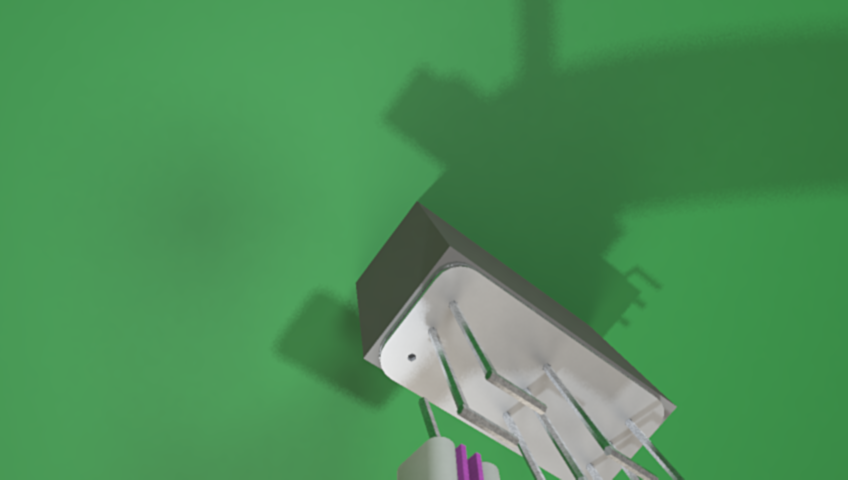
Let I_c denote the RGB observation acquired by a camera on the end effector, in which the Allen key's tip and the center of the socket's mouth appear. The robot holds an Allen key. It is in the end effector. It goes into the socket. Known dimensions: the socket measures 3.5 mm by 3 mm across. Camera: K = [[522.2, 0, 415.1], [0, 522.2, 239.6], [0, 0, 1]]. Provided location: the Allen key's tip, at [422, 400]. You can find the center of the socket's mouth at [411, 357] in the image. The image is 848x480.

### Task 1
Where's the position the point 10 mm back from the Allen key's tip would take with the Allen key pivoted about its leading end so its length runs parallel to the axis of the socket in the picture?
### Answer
[428, 420]
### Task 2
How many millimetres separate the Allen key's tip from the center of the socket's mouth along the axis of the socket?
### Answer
27 mm
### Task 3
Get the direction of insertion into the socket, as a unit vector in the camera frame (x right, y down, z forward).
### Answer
[-0.15, -0.27, 0.95]
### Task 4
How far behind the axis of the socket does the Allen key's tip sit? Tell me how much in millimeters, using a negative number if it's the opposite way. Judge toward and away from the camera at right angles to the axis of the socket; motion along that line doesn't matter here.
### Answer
0
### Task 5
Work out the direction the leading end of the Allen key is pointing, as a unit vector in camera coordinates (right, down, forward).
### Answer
[-0.18, -0.30, 0.94]
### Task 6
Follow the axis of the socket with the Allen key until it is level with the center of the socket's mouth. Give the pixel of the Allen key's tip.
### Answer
[410, 358]
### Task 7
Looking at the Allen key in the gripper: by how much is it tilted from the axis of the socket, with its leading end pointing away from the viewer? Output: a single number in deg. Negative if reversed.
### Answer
-1.9
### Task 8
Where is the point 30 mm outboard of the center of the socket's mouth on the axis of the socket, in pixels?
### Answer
[425, 405]
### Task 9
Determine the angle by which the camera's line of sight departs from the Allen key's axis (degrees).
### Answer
36.4°
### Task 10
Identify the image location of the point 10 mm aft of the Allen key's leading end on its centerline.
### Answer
[429, 420]
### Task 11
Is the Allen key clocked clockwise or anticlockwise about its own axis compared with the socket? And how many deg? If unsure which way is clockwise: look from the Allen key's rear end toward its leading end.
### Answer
Can't tell exactly from this view: somewhere between 15.0° clockwise and 15.0° anticlockwise. I'd look again from closer, or from another side.
